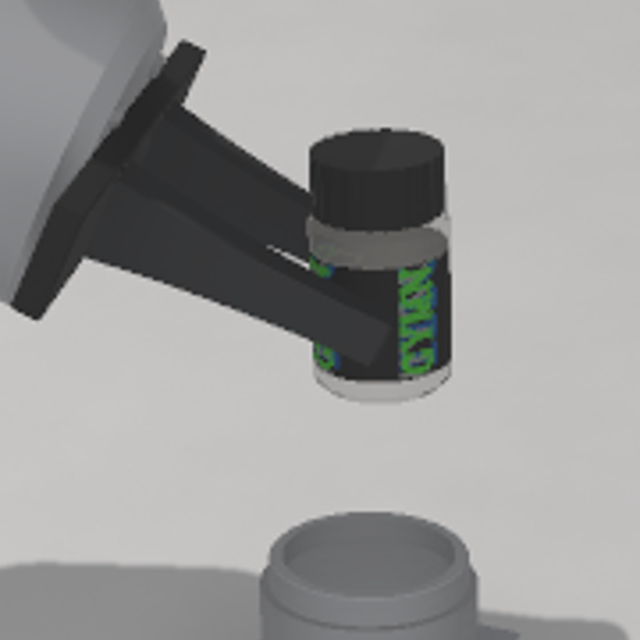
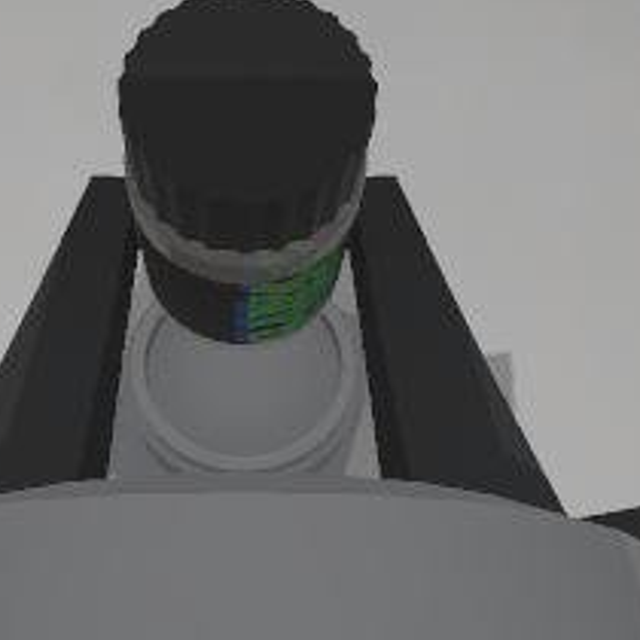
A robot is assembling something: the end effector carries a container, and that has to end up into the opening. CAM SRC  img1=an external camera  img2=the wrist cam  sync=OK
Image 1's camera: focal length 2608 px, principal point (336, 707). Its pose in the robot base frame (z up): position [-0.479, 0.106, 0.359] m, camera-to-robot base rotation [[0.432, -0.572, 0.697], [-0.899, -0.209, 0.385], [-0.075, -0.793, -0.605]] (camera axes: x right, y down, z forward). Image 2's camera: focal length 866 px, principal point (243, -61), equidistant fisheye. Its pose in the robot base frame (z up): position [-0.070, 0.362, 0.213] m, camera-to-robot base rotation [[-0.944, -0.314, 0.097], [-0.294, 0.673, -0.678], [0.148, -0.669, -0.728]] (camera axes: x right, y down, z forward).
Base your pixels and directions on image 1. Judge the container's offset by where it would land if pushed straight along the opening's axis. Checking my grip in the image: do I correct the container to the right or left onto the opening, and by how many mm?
Left, 3.0 mm
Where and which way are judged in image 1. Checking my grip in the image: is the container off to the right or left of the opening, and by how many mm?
Right, 3.0 mm
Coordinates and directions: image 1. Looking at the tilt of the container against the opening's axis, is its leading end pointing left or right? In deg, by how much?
Right, 2 degrees
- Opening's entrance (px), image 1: (368, 553)
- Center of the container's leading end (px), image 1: (383, 380)
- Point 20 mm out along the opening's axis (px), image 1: (368, 465)
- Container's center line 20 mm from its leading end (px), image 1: (380, 286)
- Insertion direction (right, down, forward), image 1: [0.01, 0.87, 0.49]
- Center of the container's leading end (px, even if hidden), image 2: (242, 266)
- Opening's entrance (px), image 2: (243, 362)
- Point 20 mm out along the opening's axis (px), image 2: (243, 326)
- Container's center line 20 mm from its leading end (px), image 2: (244, 207)
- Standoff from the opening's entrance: 38.6 mm
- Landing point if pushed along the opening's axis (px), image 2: (242, 347)
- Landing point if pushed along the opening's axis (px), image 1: (383, 554)
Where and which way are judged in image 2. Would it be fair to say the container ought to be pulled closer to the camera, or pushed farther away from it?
pulled
